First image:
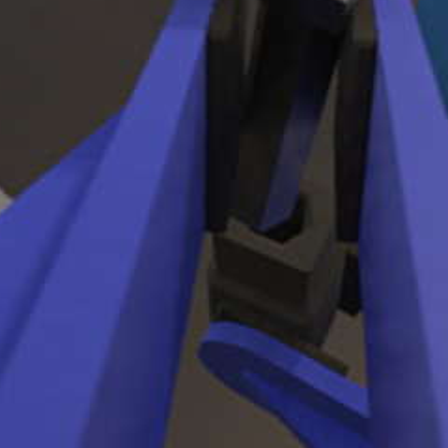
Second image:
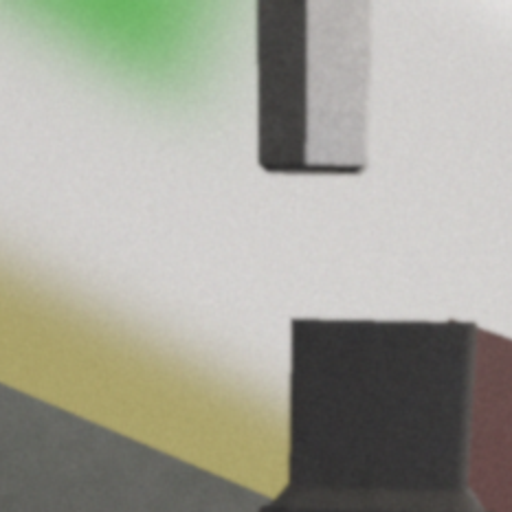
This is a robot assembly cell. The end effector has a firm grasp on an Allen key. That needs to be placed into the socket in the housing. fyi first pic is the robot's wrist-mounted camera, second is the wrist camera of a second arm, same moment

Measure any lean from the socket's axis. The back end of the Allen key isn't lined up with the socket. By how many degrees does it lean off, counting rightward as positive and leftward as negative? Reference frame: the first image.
+6°
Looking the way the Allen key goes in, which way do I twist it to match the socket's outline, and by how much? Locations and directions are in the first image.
Counterclockwise, 3°
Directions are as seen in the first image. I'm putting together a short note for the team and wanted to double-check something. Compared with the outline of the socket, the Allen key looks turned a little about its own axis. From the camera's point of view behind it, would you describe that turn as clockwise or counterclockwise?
Clockwise
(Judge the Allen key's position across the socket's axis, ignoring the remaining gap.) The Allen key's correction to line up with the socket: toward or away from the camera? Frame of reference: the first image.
Away
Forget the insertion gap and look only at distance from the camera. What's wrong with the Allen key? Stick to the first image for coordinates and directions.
Too close to the camera.
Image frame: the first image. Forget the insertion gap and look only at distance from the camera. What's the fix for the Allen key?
Move it away from the camera.
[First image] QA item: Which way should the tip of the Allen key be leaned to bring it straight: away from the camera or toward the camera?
The tip should be leaned 3° toward the camera.
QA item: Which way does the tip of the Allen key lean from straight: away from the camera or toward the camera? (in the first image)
The tip leans 3° away from the camera.
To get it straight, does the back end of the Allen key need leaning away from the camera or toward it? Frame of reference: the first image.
Away from the camera
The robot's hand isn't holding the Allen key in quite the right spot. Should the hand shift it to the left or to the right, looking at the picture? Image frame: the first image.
It should shift it to the right.
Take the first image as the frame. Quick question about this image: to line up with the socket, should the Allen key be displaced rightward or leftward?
It should be displaced rightward.
